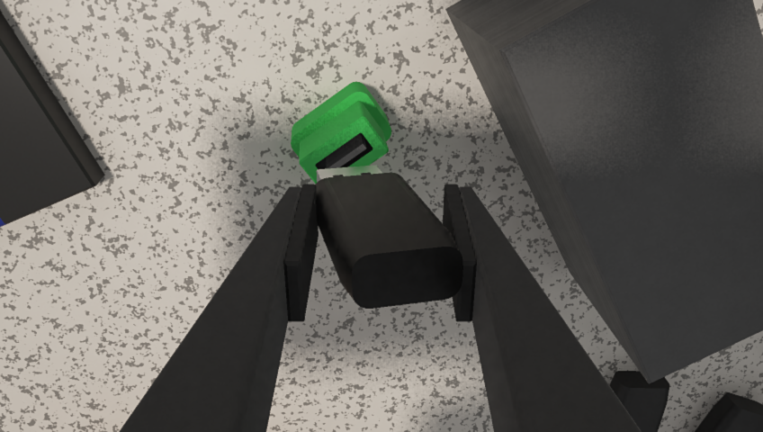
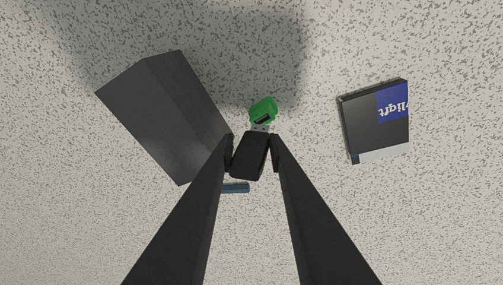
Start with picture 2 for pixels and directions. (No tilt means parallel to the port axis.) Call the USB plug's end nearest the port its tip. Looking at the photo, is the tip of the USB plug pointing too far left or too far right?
It's pointing too far right.

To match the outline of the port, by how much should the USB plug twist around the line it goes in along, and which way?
Anticlockwise, 35°.

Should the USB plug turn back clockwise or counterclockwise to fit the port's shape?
counterclockwise

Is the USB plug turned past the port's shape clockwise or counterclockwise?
clockwise

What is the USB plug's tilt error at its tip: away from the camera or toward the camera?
The tip is off by 5° toward the camera.

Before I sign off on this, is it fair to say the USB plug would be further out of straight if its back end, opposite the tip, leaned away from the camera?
Yes
